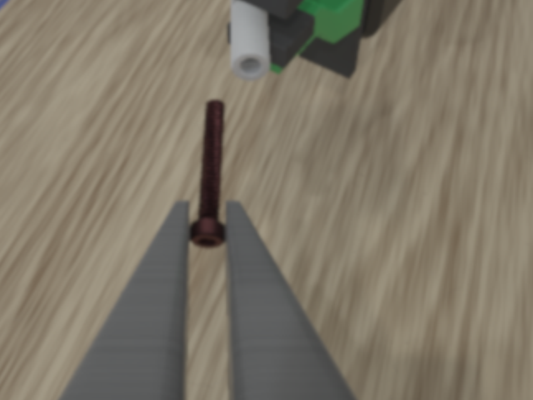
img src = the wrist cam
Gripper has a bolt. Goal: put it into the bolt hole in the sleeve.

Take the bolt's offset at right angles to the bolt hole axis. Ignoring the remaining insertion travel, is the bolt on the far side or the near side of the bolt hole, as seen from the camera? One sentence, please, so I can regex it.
It is on the near side.
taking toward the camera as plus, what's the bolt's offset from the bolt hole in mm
+1 mm
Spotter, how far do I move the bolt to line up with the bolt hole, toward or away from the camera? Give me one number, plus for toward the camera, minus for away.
-1 mm
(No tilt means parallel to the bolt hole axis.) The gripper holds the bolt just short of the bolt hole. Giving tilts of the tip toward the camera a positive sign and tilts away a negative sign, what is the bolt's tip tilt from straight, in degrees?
+10°
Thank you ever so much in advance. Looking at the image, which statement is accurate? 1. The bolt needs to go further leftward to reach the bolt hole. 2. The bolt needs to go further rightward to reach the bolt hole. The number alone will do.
2
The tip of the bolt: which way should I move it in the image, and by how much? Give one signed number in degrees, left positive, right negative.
2°
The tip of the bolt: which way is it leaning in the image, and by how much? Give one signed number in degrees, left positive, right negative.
-2°
